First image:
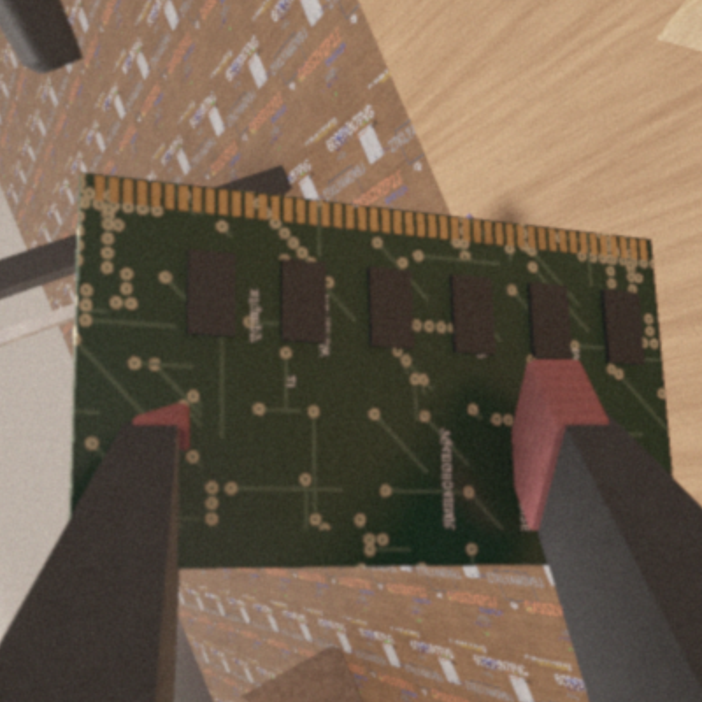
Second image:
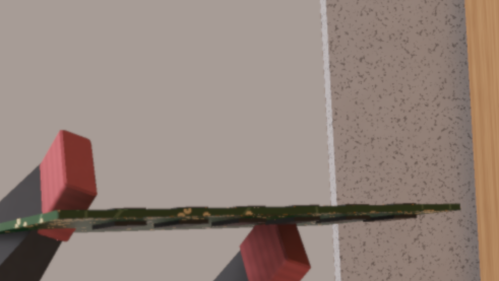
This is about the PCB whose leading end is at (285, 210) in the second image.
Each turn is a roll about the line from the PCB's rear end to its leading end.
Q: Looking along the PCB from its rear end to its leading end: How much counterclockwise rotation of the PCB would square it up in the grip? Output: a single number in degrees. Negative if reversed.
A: 18
